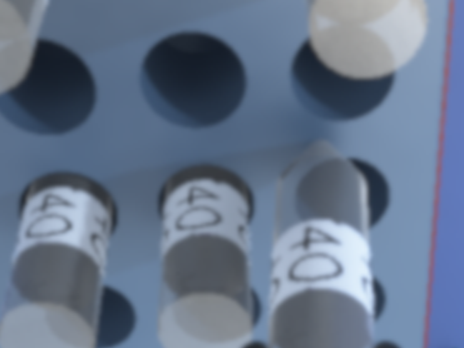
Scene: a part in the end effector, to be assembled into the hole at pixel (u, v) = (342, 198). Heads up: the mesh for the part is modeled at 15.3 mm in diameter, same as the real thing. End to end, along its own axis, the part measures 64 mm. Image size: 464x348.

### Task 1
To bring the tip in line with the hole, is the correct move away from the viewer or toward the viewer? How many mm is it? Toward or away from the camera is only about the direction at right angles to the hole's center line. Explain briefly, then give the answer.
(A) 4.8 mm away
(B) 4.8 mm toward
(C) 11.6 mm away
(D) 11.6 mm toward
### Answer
Tip at (321, 148), hole at (342, 198)
Gap along the axis ≈ 0.3 mm
Pushed straight in, it lands at (320, 147)
Its miss has a component of 53.8 px toward the viewer
Scale that way ≈ 4.62 px/mm
Offset = 53.8 / 4.62 = 11.6 mm
Answer: C

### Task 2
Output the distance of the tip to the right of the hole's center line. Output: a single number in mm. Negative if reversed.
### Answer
-2.5

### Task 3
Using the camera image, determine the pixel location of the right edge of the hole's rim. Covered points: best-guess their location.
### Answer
(390, 191)

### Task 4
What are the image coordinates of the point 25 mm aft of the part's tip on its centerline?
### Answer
(321, 233)

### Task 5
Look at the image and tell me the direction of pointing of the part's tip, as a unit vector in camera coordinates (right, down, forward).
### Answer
[0.00, -0.69, 0.72]

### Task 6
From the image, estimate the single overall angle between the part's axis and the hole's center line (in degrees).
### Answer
4
